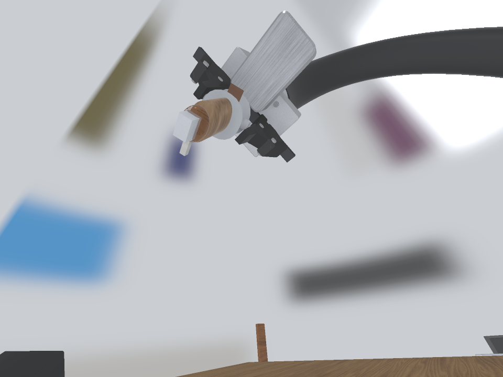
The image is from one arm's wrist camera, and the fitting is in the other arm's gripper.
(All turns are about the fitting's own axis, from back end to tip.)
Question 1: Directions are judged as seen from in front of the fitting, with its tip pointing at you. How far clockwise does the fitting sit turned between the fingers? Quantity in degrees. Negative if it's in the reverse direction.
-17

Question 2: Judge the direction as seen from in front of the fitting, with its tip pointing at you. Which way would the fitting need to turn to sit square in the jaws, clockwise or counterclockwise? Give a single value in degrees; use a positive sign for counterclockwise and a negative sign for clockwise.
-17
